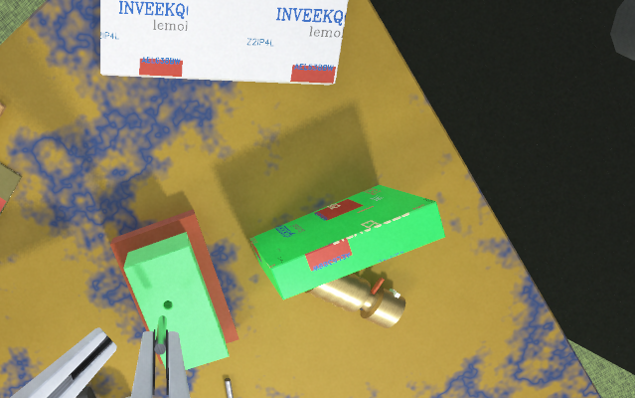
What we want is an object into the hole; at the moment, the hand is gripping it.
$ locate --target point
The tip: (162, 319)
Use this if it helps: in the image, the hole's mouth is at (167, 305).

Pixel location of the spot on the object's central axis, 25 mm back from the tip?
(161, 331)
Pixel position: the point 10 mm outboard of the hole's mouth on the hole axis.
(168, 312)
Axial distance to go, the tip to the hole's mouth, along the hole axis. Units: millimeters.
16.1 mm
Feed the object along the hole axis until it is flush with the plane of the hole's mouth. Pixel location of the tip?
(162, 306)
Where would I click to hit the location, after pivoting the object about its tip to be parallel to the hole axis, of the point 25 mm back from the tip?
(162, 343)
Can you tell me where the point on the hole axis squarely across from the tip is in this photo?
(168, 317)
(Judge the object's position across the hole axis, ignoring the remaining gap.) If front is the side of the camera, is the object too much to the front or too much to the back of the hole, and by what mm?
Too much to the back, 1.1 mm.
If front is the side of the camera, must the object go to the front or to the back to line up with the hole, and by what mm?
To the front, 1.1 mm.
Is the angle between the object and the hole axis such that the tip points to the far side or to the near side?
far side
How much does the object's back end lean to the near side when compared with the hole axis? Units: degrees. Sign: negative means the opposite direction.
14
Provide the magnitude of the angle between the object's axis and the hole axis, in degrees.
14
